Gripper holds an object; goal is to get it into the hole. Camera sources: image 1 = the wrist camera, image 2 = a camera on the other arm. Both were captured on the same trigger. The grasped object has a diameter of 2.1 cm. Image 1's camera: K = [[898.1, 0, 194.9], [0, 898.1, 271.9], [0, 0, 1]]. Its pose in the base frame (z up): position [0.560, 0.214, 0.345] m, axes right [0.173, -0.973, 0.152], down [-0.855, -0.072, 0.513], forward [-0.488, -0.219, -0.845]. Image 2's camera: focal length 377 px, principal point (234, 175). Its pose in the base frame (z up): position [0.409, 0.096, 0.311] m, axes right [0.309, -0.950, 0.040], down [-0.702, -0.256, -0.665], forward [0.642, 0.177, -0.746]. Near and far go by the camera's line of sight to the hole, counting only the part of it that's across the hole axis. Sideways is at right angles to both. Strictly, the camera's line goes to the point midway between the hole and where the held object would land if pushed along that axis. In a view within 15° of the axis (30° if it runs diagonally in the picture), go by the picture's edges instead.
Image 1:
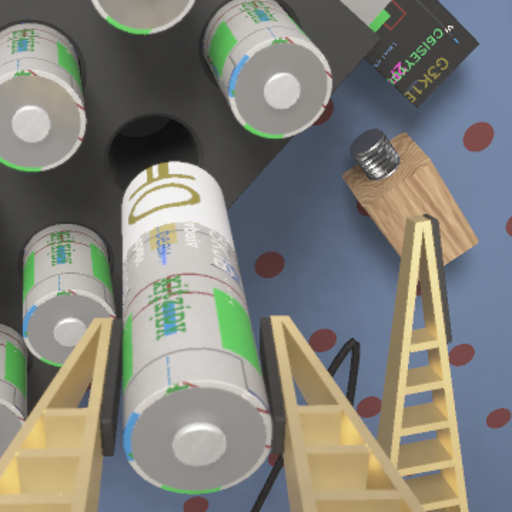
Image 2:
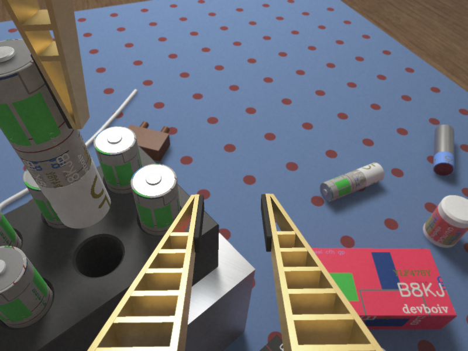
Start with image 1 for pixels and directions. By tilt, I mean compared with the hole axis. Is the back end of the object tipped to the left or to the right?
left

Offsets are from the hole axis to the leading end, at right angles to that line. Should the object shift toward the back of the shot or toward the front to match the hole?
Toward the back

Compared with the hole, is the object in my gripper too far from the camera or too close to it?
It's too close to the camera.

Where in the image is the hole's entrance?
(154, 160)

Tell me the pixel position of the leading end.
(173, 207)

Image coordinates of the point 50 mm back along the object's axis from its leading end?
(189, 354)

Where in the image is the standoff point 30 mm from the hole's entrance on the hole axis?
(170, 219)

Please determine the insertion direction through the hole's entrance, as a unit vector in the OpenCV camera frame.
[-0.15, -0.51, 0.84]

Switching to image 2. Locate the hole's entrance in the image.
(98, 255)

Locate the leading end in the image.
(85, 208)

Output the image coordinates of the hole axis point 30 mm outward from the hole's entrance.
(82, 218)

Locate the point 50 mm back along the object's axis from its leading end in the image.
(33, 113)

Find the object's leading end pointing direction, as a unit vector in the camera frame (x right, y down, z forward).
[0.04, 0.67, 0.74]

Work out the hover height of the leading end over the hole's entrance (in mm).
32 mm

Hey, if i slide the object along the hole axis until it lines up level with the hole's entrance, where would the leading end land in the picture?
(102, 248)

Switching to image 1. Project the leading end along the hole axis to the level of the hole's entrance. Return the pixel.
(155, 145)

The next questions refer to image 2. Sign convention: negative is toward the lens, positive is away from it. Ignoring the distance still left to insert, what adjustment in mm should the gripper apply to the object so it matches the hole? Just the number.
-3

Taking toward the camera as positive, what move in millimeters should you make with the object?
3 mm
